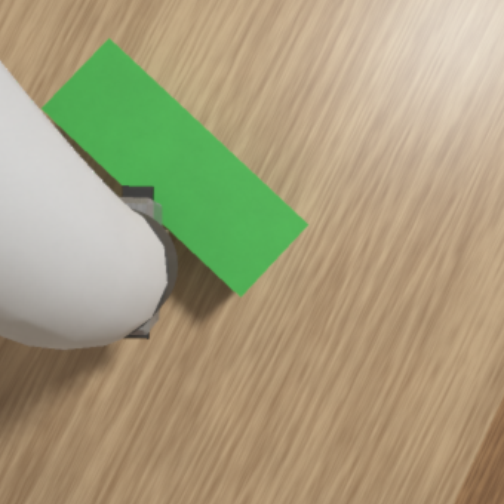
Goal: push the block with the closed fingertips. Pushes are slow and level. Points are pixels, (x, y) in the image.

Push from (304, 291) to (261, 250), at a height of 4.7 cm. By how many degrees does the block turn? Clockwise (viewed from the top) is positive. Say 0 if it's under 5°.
0
